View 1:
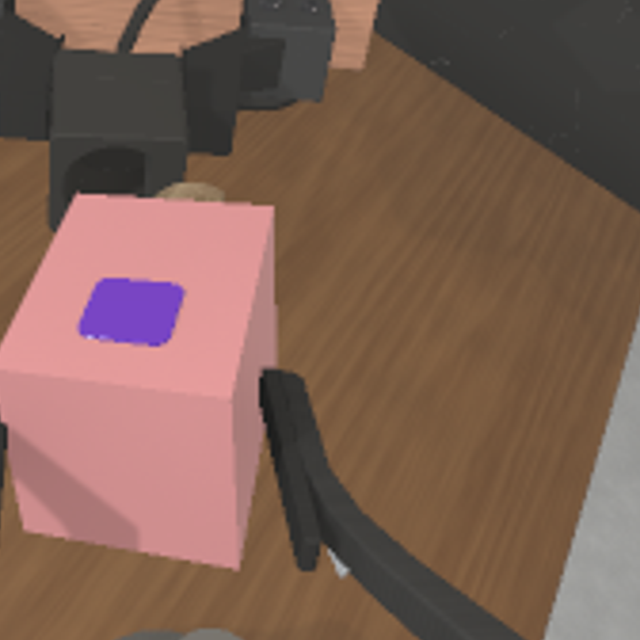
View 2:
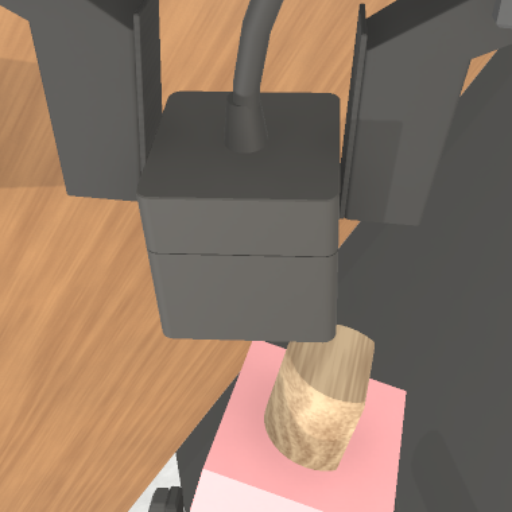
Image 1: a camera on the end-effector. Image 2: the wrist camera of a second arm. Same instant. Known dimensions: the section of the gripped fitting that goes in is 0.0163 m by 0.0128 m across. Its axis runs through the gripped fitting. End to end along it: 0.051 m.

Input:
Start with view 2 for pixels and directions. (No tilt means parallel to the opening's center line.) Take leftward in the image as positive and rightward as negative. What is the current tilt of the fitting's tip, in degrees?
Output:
-16°
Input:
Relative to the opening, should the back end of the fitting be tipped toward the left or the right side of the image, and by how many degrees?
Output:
Toward the right side, 16 degrees
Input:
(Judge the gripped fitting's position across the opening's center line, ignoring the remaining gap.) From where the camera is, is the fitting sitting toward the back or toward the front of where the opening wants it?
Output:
front
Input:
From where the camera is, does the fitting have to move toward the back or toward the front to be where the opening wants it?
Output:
back
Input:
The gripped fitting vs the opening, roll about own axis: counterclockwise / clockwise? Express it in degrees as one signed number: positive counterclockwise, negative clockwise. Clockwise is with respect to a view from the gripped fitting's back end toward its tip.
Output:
10
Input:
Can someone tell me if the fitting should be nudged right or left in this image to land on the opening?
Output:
It should be nudged left.
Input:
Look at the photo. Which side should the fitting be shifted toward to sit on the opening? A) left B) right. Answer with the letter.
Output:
A
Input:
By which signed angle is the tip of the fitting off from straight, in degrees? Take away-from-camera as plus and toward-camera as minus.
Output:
+6°
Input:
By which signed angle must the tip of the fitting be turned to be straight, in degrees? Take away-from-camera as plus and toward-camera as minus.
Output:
-6°
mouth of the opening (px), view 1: [115, 188]
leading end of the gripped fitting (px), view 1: [196, 223]
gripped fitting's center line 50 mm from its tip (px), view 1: [119, 464]
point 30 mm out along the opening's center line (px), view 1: [118, 325]
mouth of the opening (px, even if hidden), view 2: [255, 279]
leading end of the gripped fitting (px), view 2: [341, 360]
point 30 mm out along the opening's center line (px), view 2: [264, 406]
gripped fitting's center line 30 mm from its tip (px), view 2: [289, 487]
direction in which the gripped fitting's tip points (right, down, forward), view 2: [0.26, -0.82, -0.51]
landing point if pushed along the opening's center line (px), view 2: [343, 304]
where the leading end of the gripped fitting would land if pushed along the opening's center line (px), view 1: [191, 172]
